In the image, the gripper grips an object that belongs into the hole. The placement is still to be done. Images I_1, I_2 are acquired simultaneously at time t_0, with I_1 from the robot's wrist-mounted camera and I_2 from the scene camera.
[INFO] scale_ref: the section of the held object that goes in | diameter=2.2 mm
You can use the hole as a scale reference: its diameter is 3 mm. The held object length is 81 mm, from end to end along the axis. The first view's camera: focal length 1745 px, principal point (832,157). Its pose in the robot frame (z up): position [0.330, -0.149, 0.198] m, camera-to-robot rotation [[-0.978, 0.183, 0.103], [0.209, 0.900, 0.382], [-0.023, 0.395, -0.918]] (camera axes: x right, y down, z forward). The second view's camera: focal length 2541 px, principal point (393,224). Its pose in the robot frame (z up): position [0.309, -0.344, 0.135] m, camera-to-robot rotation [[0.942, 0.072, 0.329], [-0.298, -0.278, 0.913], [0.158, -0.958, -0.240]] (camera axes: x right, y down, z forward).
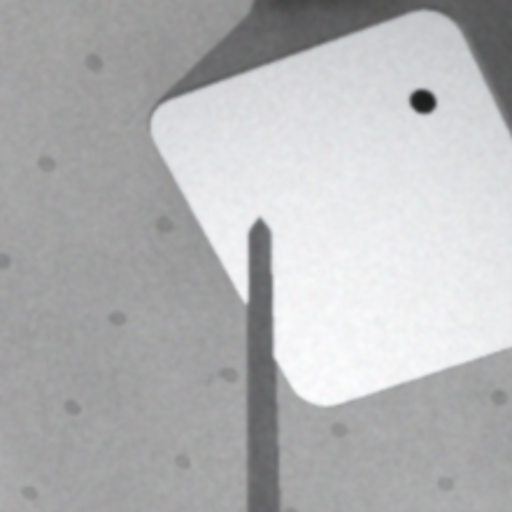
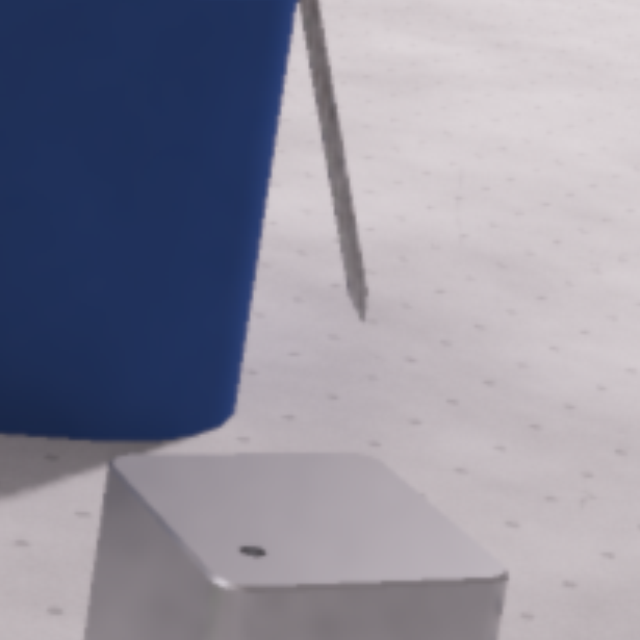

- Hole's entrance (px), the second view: (252,551)
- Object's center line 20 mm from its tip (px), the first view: (261,334)
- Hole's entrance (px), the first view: (423,101)
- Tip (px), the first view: (259,216)
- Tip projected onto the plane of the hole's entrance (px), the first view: (346,102)
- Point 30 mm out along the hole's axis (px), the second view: (293,291)

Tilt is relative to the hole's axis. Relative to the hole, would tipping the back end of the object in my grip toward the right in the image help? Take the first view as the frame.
No
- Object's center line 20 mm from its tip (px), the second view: (332,142)

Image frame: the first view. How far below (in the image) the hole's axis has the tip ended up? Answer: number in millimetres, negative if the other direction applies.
0.2
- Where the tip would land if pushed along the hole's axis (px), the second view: (324,558)
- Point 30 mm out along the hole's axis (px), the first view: (341,227)

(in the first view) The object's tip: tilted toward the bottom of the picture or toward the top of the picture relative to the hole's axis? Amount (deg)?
Up, 4 degrees

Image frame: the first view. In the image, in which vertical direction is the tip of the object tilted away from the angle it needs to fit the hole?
Up
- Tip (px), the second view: (363,322)
